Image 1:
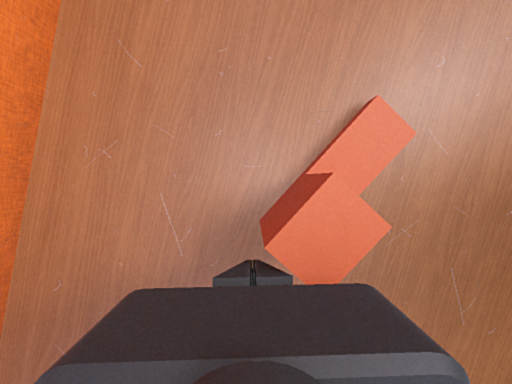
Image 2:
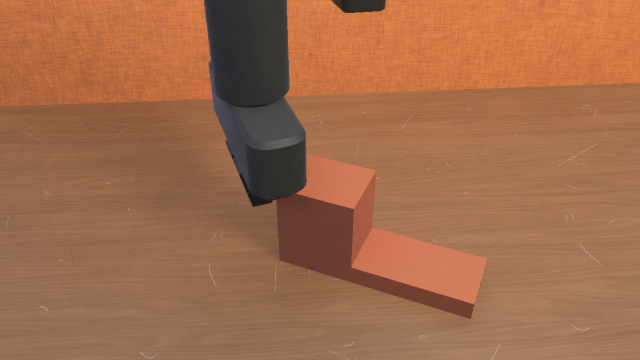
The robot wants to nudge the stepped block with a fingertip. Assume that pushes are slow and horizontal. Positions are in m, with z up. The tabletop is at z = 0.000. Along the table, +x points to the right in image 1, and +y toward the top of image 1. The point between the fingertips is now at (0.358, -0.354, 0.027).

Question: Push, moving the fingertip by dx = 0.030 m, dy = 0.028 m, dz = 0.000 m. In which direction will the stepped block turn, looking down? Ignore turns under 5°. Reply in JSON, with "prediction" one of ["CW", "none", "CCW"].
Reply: {"prediction": "none"}

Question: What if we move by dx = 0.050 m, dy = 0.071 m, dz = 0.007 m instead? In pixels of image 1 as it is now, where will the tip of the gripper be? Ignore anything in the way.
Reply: (320, 179)

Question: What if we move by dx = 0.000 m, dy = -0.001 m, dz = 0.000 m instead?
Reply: (252, 270)
